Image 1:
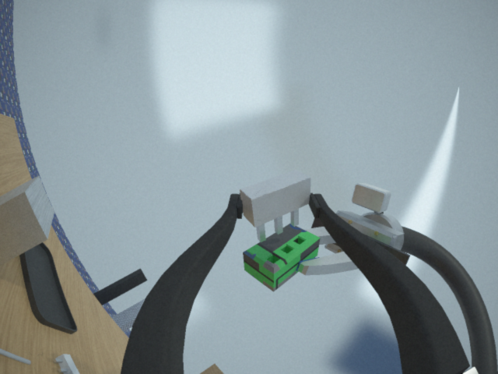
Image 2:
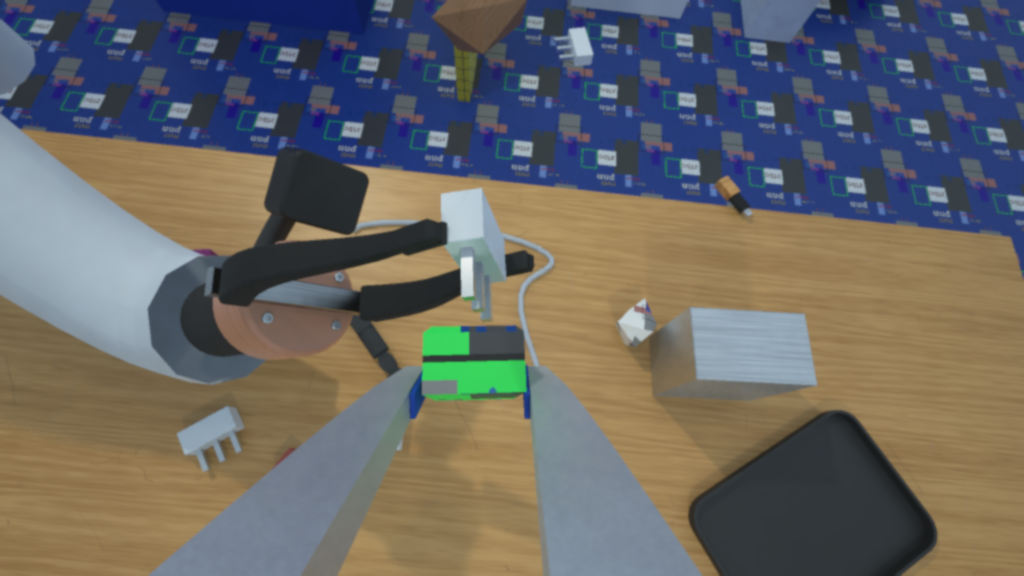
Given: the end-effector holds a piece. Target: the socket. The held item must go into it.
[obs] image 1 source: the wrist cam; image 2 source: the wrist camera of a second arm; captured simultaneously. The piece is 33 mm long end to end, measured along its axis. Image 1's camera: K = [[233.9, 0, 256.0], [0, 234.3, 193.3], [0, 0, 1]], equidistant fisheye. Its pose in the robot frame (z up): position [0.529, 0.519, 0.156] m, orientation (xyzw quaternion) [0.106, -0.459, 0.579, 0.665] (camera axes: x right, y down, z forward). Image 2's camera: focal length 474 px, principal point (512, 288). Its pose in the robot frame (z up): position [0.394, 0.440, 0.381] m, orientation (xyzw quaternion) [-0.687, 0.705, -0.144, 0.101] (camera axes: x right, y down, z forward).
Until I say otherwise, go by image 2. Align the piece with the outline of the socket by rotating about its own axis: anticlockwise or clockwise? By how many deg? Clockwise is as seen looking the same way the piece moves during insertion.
Anticlockwise, 14°
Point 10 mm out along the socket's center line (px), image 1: (287, 235)
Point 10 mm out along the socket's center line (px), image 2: (456, 309)
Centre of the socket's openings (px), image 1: (286, 248)
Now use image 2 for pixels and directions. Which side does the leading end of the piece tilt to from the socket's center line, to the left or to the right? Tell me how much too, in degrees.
Right, 1°
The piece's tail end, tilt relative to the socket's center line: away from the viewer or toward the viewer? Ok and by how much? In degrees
Away, 5°
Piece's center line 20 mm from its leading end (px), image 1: (277, 204)
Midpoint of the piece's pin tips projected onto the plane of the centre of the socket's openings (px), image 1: (278, 244)
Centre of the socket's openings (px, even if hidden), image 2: (456, 340)
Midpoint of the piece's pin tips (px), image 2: (478, 310)
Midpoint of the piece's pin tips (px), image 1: (278, 231)
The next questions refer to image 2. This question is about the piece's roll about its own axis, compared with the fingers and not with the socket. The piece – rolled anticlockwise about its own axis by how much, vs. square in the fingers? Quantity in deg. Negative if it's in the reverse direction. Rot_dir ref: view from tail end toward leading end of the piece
+30
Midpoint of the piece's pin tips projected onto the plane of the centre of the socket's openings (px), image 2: (478, 339)
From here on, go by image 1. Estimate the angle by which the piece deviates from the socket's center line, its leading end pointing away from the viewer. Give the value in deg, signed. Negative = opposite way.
+5
